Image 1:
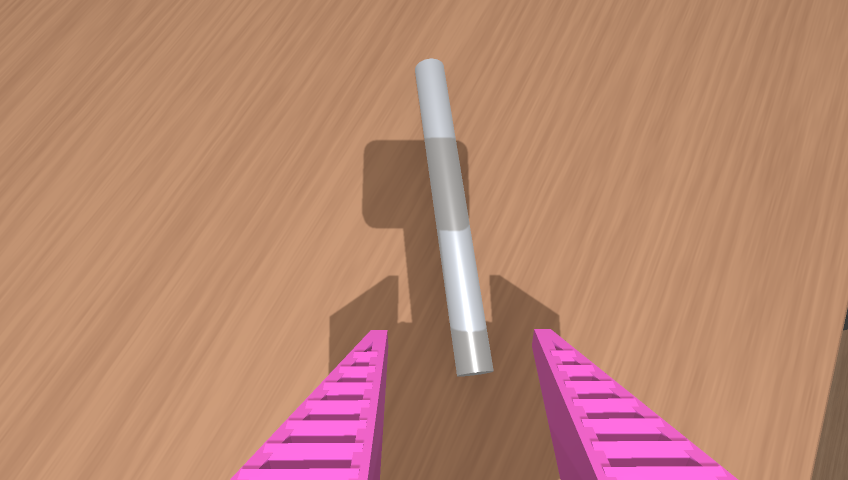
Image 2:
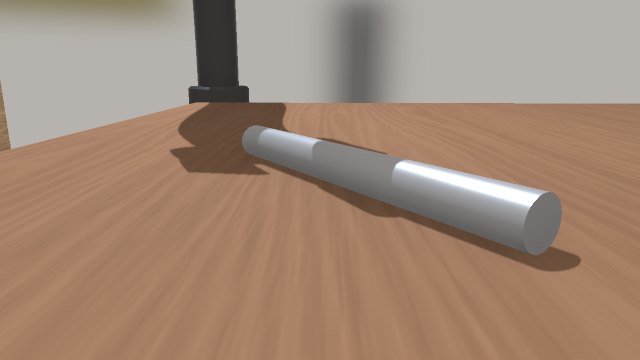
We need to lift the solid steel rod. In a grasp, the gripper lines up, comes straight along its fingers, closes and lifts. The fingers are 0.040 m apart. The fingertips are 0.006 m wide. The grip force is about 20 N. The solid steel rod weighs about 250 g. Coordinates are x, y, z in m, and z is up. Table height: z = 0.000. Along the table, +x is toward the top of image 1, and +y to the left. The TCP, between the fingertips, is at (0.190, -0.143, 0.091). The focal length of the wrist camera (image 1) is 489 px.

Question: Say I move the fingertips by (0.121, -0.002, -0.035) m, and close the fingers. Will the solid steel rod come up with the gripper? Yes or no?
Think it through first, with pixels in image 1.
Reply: Open fingertips: (405, 66) and (498, 65)
Their height above the table: 0.057 m
Way in: clear.
Between the pads: nothing. They close 0.050 m to the side of it.
Answer: No
